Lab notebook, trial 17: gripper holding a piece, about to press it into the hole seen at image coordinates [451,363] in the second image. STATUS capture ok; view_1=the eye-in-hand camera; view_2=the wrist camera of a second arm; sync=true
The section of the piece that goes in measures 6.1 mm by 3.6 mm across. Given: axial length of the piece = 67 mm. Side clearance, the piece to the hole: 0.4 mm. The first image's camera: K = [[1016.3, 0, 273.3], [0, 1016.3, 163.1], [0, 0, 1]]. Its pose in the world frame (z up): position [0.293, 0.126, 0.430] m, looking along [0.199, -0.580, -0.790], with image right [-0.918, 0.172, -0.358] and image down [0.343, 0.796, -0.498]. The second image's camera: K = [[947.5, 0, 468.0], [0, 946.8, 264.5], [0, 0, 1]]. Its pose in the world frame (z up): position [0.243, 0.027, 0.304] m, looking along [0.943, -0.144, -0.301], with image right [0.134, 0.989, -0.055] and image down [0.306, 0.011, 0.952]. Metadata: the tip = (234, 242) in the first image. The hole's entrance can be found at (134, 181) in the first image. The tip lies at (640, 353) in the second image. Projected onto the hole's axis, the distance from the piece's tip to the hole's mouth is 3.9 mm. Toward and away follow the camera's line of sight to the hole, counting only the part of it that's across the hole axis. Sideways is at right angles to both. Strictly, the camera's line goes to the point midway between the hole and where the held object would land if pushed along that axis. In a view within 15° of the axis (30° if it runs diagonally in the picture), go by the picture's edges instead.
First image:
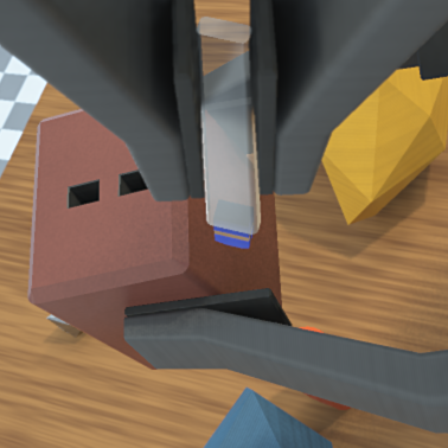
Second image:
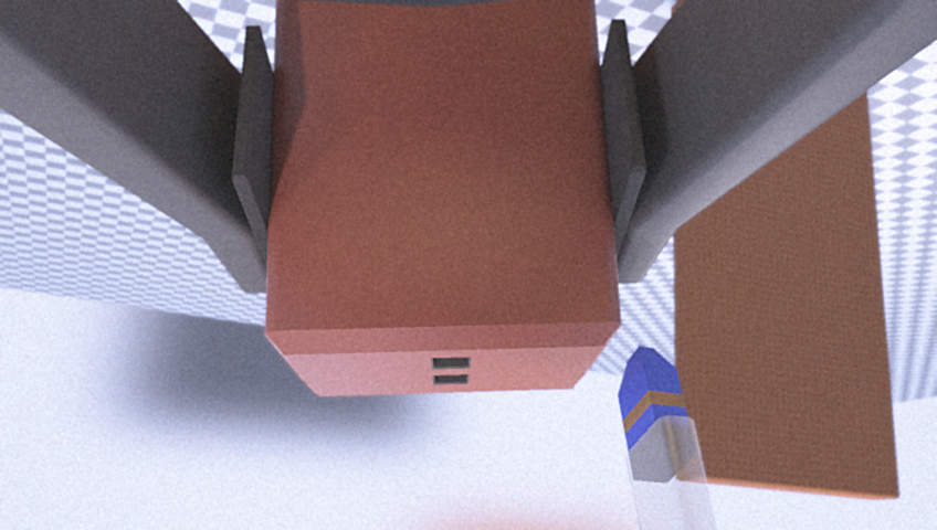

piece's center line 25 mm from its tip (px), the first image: (231, 181)
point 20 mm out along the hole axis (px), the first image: (82, 136)
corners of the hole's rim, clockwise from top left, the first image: (119, 175), (150, 167), (150, 187), (119, 195)
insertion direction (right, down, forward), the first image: [0.36, 0.42, 0.83]
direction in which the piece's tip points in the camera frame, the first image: [-0.01, 0.45, 0.89]
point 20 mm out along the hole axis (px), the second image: (455, 527)
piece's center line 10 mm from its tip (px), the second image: (658, 440)
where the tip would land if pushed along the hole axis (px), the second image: (637, 316)
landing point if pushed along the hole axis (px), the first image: (243, 250)
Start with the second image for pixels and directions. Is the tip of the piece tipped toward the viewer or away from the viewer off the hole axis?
away
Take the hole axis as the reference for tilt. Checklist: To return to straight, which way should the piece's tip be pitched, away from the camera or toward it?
The tip should be pitched 22° toward the camera.
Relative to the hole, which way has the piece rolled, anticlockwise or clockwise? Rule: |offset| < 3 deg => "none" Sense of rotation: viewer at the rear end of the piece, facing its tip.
clockwise
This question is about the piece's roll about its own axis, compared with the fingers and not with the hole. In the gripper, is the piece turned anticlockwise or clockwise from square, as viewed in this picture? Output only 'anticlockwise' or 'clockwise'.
clockwise
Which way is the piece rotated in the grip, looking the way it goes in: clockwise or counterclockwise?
clockwise
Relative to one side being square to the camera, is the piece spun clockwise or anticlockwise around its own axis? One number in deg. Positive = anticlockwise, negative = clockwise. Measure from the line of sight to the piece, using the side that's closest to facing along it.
-32
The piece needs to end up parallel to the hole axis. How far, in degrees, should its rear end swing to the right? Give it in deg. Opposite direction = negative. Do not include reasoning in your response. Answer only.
-4
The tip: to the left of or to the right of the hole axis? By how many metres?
0.0215 m right
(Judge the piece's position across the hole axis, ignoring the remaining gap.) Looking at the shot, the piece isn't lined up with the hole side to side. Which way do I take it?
Left
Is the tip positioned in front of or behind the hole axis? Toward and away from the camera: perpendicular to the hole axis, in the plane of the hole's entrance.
in front
